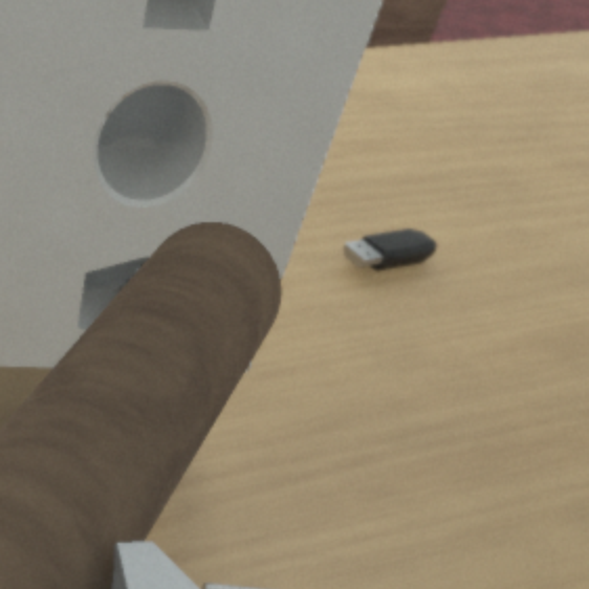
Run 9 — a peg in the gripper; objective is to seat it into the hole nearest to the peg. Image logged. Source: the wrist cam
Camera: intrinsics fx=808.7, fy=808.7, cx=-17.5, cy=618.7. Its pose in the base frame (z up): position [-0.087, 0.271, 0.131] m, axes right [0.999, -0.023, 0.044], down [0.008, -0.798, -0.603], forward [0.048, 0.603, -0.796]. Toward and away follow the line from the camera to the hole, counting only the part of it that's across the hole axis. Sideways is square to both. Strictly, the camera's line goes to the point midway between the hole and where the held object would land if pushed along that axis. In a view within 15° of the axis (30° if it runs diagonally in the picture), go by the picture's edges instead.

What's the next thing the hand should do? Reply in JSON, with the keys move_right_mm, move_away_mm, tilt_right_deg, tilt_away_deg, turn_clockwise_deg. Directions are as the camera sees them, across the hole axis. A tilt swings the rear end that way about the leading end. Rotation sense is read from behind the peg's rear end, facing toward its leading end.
{"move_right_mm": -2.1, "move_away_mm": 3.1, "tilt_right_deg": 25, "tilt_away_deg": 18, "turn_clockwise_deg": 0}

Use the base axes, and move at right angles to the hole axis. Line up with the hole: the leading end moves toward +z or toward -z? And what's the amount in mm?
-z, 3.7 mm

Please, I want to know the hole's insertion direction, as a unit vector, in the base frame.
[0.00, 1.00, 0.00]

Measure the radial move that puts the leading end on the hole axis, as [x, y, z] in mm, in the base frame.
[-0.2, 0.0, -3.7]
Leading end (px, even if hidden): x=214, y=288
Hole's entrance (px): x=152, y=147
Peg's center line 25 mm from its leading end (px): x=158, y=365
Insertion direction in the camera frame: [-0.02, -0.80, 0.60]
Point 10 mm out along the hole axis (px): x=159, y=170
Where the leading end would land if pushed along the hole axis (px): x=157, y=128
